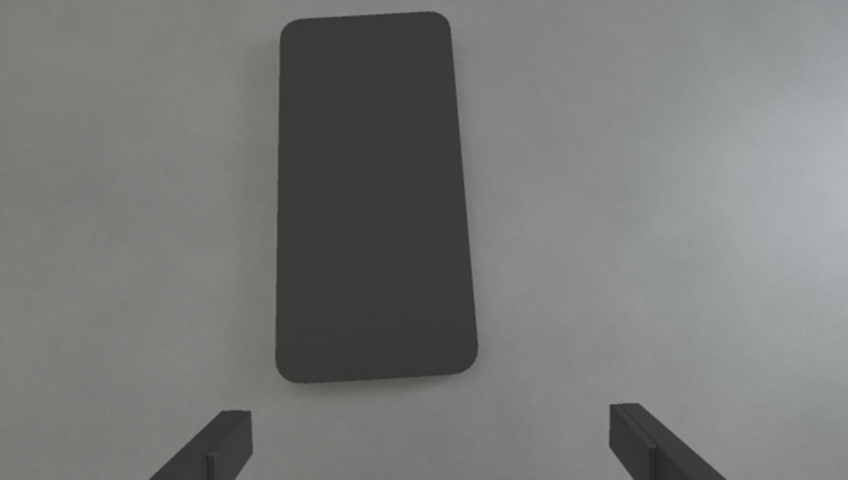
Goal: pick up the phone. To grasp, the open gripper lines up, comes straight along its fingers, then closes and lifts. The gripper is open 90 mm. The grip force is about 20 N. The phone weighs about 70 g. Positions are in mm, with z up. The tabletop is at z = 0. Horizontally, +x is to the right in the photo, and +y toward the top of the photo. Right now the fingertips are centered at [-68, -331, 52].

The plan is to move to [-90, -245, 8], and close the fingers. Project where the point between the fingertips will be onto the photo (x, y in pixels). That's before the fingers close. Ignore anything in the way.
[370, 176]

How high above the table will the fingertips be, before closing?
8 mm

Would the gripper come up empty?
No
